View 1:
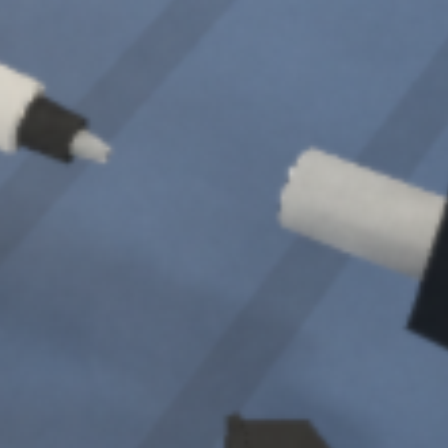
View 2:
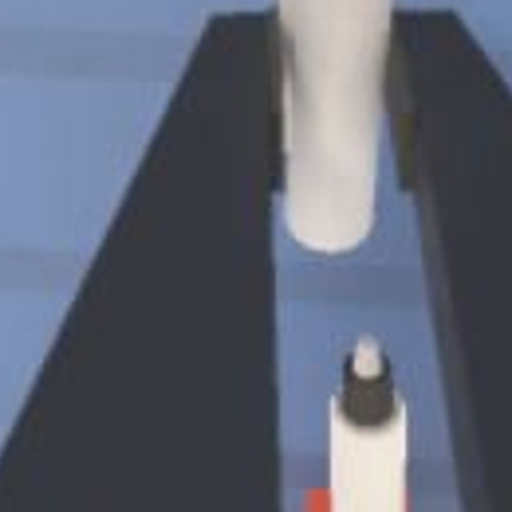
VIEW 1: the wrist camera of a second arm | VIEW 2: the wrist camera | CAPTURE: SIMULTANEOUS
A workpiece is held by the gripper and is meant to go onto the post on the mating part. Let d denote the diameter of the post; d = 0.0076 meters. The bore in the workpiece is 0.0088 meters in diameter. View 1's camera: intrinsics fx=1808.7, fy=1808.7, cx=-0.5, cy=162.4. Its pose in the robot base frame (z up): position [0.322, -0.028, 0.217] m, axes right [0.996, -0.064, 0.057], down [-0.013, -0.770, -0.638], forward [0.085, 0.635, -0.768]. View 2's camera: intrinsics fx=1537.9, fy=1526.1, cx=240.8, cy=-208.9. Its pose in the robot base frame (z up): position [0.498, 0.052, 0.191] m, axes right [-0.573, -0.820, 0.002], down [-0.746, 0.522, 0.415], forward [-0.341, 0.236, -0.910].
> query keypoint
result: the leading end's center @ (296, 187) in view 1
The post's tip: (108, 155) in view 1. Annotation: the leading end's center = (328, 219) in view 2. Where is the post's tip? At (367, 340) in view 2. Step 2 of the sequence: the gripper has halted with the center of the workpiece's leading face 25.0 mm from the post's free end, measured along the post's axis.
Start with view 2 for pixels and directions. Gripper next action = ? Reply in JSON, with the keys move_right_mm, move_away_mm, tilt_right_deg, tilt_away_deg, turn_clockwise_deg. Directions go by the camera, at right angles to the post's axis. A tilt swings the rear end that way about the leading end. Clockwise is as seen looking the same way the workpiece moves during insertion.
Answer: {"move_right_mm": 5.0, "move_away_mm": 4.3, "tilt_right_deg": -4, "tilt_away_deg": 8, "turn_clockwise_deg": 0}
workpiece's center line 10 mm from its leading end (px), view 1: (365, 213)
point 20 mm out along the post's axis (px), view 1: (241, 216)
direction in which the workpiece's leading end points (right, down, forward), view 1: [-0.84, -0.34, 0.41]
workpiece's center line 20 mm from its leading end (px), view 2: (336, 107)
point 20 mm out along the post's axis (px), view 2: (366, 227)
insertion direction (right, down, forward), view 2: [0.04, 0.91, 0.41]
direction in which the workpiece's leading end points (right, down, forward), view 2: [-0.02, 0.84, 0.54]
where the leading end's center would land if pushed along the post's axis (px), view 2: (331, 363)
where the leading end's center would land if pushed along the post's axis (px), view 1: (128, 112)
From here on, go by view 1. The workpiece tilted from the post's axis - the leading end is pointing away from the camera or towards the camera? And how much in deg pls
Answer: 8° away
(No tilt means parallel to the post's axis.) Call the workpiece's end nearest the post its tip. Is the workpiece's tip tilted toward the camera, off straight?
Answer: No.
